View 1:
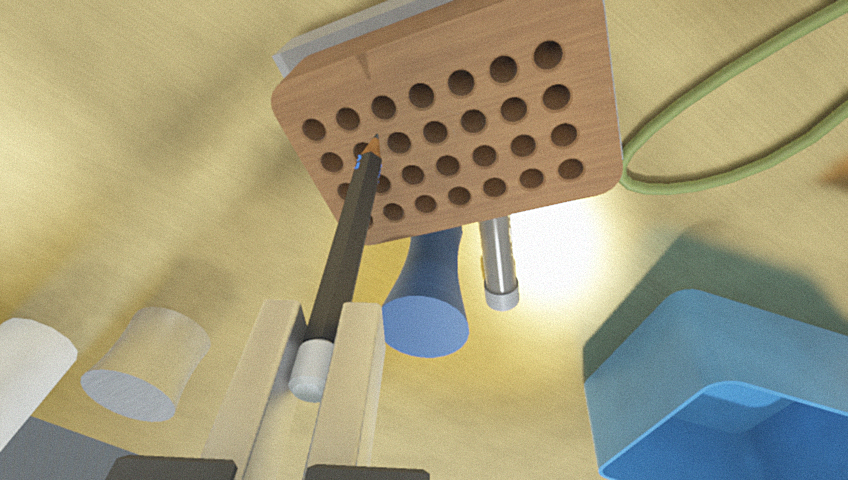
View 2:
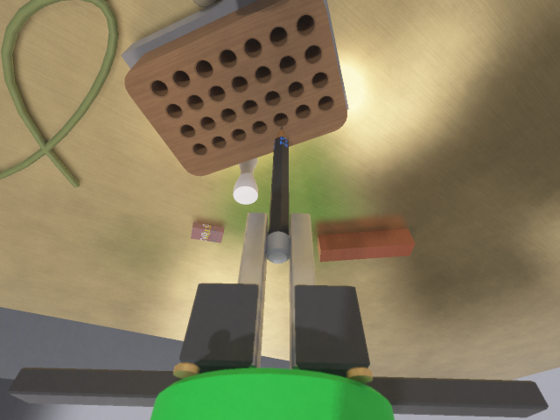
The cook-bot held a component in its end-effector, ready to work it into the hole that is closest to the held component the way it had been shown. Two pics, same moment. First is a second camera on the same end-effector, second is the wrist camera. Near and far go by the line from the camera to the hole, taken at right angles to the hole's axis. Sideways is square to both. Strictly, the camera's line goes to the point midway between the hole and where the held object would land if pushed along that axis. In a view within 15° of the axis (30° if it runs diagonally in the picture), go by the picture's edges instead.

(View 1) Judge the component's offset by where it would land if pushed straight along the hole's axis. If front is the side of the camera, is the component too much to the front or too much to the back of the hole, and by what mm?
Too much to the back, 2.7 mm.
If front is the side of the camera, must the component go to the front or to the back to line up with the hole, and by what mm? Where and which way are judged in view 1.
To the front, 2.7 mm.
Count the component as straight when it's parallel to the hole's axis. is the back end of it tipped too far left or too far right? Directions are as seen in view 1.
right
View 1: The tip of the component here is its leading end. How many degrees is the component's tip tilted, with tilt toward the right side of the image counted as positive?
-4°
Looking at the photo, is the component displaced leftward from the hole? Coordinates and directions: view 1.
No
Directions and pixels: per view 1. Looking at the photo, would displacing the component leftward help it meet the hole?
Yes
